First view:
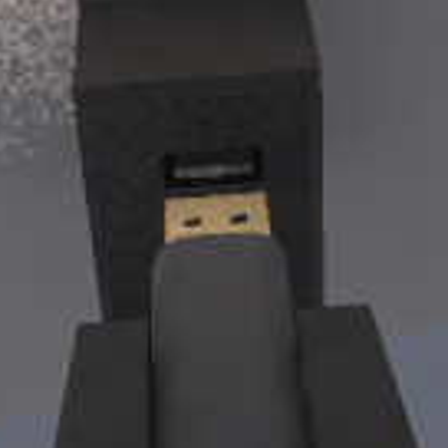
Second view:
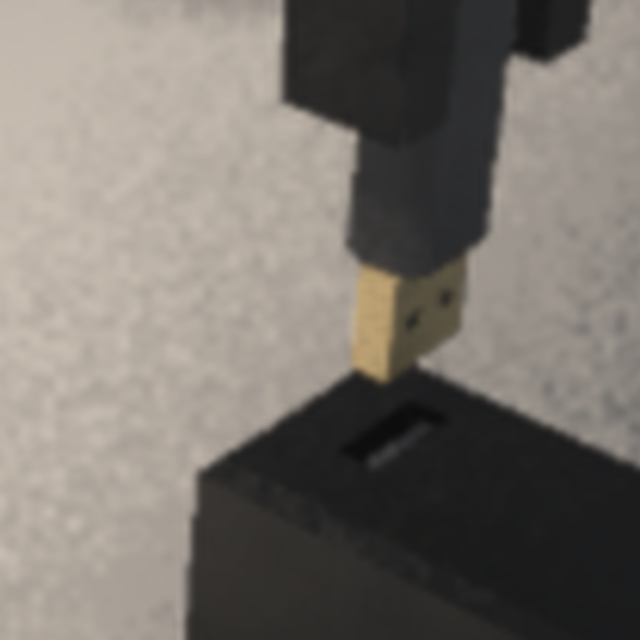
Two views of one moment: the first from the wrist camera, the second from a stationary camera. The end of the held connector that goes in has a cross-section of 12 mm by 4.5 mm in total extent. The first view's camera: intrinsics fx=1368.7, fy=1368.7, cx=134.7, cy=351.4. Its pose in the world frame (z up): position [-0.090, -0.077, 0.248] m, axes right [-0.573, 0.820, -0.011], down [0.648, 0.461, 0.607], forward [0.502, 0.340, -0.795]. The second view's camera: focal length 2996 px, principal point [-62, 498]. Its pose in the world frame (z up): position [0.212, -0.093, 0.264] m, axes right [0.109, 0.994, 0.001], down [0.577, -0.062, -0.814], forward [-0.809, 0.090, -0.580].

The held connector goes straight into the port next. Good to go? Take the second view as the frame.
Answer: Yes. It's lined up and straight, so push it straight in.
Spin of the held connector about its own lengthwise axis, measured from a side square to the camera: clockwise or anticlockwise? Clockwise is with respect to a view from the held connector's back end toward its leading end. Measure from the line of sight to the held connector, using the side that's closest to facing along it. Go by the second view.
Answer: Clockwise
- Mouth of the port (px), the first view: [212, 168]
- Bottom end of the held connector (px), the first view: [215, 211]
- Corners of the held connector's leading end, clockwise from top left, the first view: [164, 198], [265, 191], [267, 223], [167, 231]
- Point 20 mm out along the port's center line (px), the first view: [218, 256]
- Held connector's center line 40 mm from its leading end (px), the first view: [230, 431]
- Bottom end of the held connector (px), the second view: [405, 350]
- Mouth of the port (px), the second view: [393, 434]
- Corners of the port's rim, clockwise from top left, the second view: [334, 450], [410, 399], [452, 418], [376, 471]
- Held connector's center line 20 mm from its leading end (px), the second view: [424, 167]
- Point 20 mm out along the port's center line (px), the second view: [412, 258]
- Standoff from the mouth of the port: 9.9 mm
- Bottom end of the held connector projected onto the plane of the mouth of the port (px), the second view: [395, 435]
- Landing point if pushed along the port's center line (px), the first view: [213, 169]
